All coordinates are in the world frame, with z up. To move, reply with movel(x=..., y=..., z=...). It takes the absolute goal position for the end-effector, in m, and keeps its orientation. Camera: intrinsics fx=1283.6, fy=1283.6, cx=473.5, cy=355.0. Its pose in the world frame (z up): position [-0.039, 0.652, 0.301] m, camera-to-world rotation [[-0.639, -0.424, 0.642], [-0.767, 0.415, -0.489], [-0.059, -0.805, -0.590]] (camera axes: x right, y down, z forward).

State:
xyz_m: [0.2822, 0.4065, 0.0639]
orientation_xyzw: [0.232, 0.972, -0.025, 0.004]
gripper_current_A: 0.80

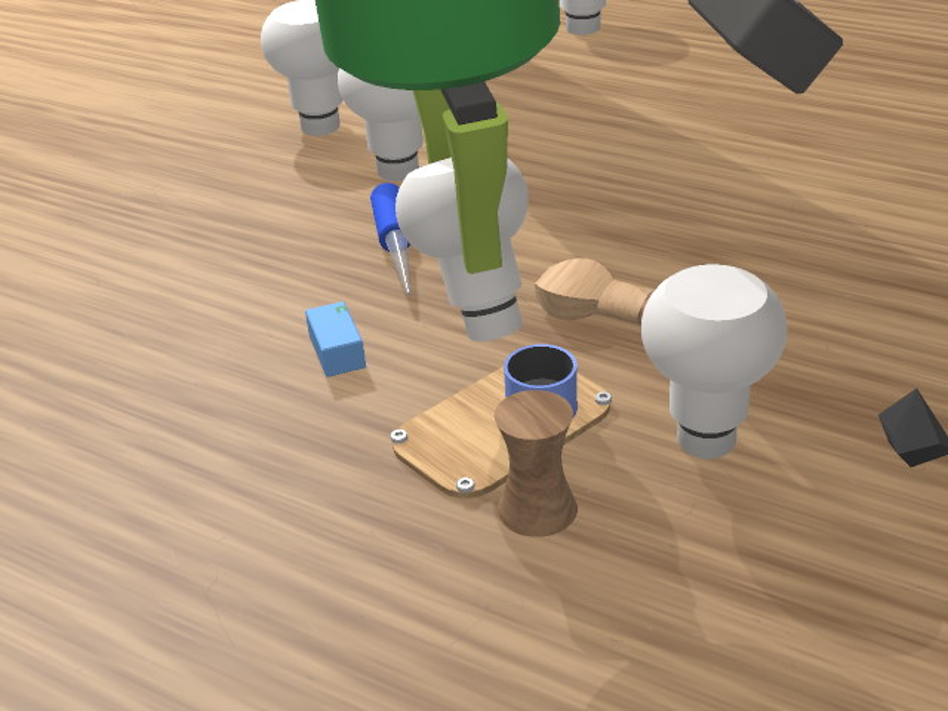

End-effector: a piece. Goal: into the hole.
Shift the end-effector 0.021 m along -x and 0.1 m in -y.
movel(x=0.2612, y=0.3065, z=0.0639)

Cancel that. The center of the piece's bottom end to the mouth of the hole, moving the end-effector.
movel(x=0.2594, y=0.4052, z=0.0597)
